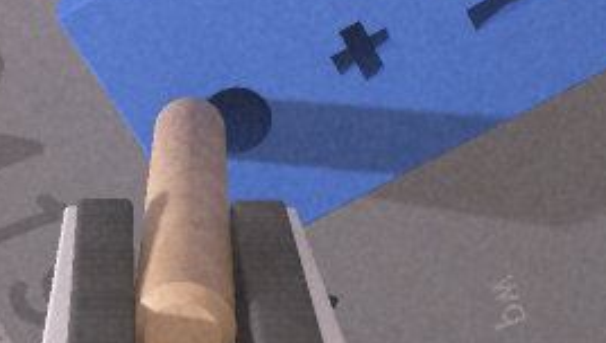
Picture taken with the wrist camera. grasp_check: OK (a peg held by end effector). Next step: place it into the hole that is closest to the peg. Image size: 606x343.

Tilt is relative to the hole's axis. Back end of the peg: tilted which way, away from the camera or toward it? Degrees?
Toward the camera, 6°

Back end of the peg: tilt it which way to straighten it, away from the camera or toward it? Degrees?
Away from the camera, 6°

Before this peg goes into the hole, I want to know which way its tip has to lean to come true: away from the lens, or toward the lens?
Toward the lens

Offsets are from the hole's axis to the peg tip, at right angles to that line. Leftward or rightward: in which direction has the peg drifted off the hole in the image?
Leftward

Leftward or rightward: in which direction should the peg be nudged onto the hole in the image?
Rightward

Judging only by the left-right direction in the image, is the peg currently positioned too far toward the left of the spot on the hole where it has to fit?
Yes

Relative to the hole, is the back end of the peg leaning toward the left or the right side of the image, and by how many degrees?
Toward the left side, 3 degrees
